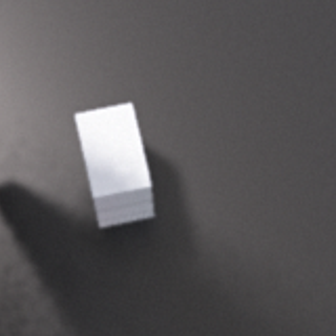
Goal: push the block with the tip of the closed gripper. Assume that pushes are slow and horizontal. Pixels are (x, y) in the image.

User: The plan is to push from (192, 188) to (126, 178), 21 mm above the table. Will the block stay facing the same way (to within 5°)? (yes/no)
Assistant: no
